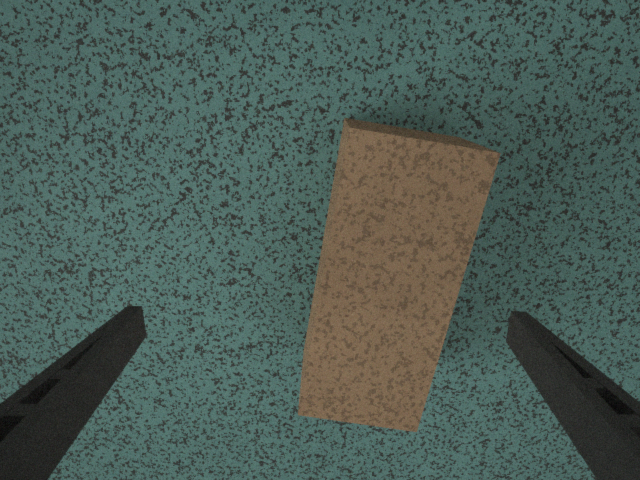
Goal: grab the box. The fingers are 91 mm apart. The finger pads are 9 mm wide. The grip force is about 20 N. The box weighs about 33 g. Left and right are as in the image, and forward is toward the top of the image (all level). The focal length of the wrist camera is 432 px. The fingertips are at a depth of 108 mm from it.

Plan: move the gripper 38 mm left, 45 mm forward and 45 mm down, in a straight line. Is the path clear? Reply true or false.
false

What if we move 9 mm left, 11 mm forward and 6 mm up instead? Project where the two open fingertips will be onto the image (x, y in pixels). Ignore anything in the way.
(89, 290) and (486, 296)

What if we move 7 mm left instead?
(118, 320) and (481, 326)

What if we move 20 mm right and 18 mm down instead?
(239, 290) and (555, 294)

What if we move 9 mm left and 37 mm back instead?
(130, 437) and (456, 443)

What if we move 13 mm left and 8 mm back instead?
(99, 347) and (453, 353)

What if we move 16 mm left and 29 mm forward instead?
(58, 209) and (456, 214)

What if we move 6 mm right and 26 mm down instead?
(196, 277) and (493, 281)
